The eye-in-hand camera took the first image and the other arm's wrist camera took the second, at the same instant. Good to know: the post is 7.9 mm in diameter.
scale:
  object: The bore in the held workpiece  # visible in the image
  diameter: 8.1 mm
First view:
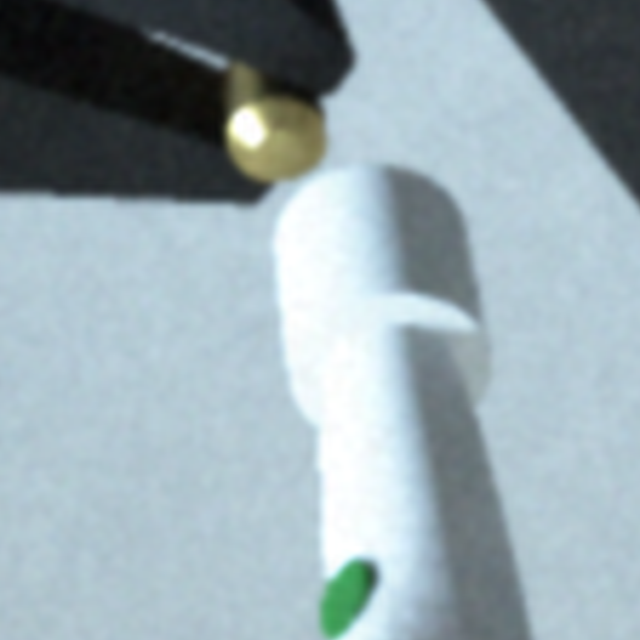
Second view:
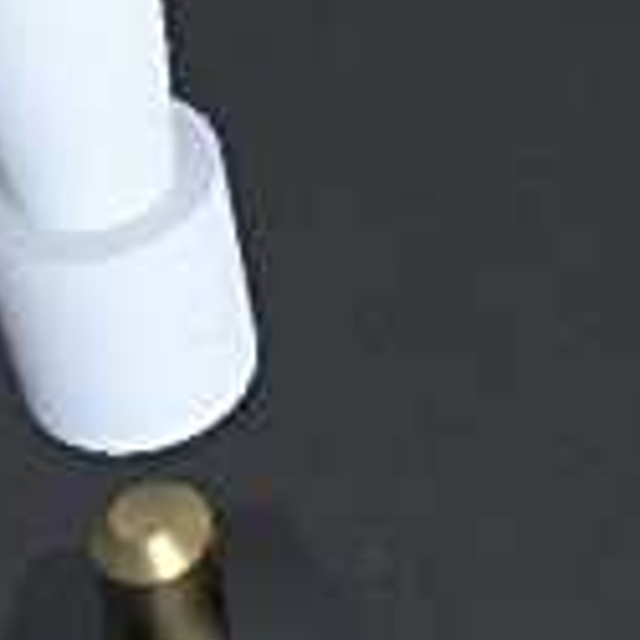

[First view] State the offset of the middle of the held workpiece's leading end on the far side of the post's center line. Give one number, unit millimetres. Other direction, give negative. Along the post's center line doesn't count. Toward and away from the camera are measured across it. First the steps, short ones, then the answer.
The first view: leading end at [373, 239], post at [279, 153]
The second view: leading end at [139, 363], post at [143, 513]
Let g be the gap along the axis, d the offset away from the first view's camera, and s the offset to the right in the first view
s ≈ 6.7 mm
In the first view it looks 7.2 mm out along the axis: 0.53 g + 0.85 d - 0.03 s = 7.2
In the second view it looks 3.0 mm across the axis (right is positive): 0.9 d - 0.44 s = 3.0
Solving: g = 3.4 mm, d = 6.6 mm
So: 6.6

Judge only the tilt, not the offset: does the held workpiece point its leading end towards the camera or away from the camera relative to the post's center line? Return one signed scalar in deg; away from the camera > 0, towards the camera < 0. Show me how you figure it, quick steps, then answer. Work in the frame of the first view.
Leading end at [373, 239]
30 mm back along its center line: [411, 494]
If it were straight, that would be at [404, 477]
The difference has a component of 17.4 px away from the camera
At about 10.46 px/mm, that's 17.4 / 10.46 = 1.7 mm
Its tail end leans asin(1.7 / 30) = 3° that way, so its leading end points towards the camera
So: -3

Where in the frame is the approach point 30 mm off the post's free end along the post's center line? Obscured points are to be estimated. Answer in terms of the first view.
[298, 384]

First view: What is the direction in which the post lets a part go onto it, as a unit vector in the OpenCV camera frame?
[-0.17, -0.69, 0.70]

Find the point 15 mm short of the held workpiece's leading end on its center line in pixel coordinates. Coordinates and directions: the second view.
[95, 192]

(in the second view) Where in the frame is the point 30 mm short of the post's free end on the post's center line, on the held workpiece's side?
[23, 175]

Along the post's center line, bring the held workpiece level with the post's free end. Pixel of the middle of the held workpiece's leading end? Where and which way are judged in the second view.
[150, 396]

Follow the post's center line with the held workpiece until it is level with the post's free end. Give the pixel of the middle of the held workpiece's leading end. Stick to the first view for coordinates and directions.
[369, 215]
